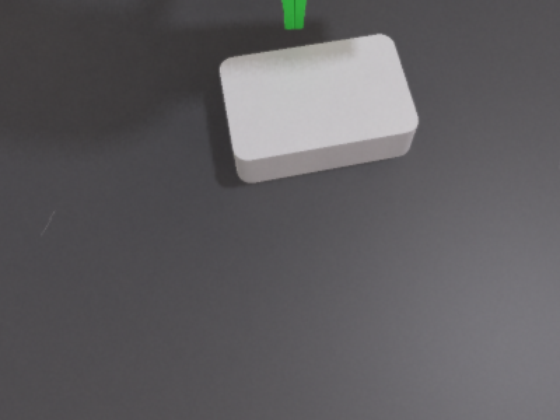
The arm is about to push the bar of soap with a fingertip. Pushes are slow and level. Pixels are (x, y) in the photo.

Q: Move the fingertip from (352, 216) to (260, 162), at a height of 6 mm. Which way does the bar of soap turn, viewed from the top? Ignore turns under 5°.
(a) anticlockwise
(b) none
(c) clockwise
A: c
